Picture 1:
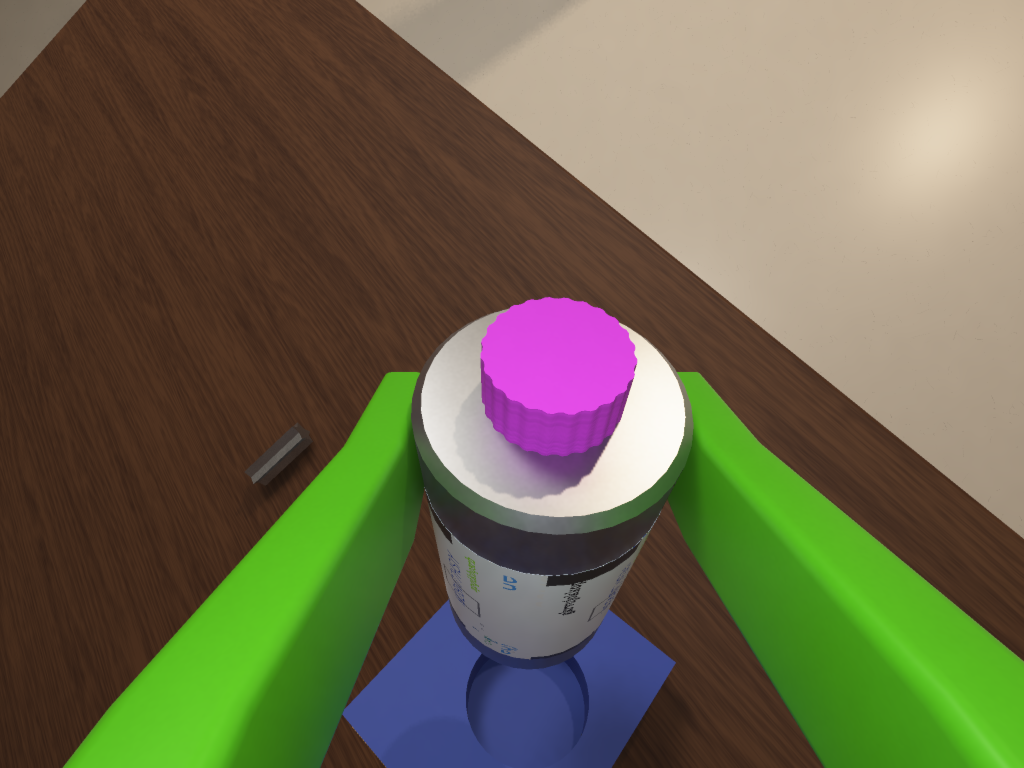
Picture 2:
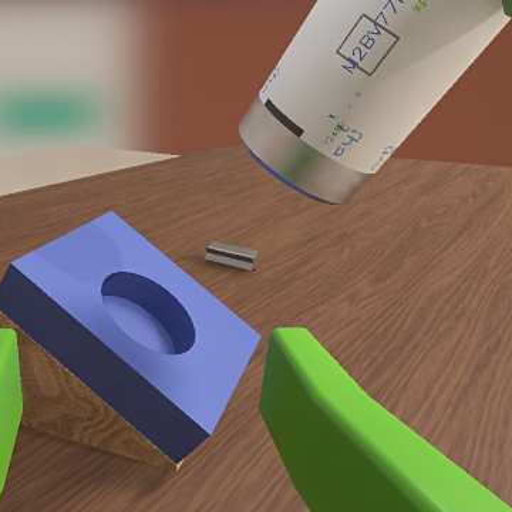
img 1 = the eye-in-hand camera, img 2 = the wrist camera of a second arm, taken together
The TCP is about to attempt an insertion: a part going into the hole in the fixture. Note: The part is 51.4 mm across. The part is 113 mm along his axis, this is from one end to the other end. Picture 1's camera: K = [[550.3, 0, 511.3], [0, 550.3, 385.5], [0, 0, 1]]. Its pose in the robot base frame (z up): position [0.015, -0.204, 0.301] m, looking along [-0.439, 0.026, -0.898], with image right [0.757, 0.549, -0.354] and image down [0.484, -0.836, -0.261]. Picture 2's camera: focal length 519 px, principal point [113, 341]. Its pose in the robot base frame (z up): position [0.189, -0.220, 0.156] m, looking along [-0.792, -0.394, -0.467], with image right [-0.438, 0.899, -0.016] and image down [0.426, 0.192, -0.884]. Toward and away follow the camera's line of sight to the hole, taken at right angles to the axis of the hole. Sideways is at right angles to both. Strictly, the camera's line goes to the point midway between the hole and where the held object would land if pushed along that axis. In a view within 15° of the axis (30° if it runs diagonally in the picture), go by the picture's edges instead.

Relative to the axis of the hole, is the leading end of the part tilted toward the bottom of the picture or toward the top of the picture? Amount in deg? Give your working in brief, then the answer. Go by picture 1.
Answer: Leading end at [527, 583]
50 mm back along its center line: [536, 516]
If it were straight, that would be at [533, 502]
The difference has a component of 13.7 px toward the bottom of the picture
At about 3.46 px/mm, that's 13.7 / 3.46 = 4.0 mm
Its rear end leans asin(4.0 / 50) = 5° that way, so its leading end points toward the top of the picture
Final answer: Up, 5°
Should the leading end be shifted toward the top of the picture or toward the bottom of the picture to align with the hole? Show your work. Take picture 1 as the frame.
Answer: Leading end at [527, 583], hole at [527, 695]
Gap along the axis ≈ 86.7 mm
Pushed straight in, it lands at [521, 665]
Its miss has a component of 30.1 px toward the top of the picture
Scale that way ≈ 2.53 px/mm
Offset = 30.1 / 2.53 = 11.9 mm
Final answer: Down
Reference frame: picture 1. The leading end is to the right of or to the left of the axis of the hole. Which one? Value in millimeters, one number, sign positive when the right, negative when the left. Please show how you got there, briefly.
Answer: Leading end at [527, 583], hole at [527, 695]
Gap along the axis ≈ 86.7 mm
Pushed straight in, it lands at [521, 665]
Its miss has a component of 5.4 px to the left
Scale that way ≈ 2.31 px/mm
Offset = 5.4 / 2.31 = 2.3 mm
Final answer: -2.3
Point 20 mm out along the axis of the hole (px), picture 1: [528, 682]
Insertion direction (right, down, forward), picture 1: [-0.01, 0.68, 0.73]
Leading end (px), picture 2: [292, 165]
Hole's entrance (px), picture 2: [149, 311]
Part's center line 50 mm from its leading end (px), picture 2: [391, 33]
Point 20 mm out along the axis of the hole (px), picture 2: [173, 281]
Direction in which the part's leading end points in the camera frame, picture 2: [-0.42, 0.63, 0.65]
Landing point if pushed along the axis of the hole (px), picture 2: [168, 313]
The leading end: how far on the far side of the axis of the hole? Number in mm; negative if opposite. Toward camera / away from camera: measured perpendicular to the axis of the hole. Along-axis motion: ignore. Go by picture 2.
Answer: 9.2
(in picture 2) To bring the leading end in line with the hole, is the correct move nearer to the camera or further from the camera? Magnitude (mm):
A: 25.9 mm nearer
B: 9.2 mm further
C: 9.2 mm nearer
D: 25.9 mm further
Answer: C
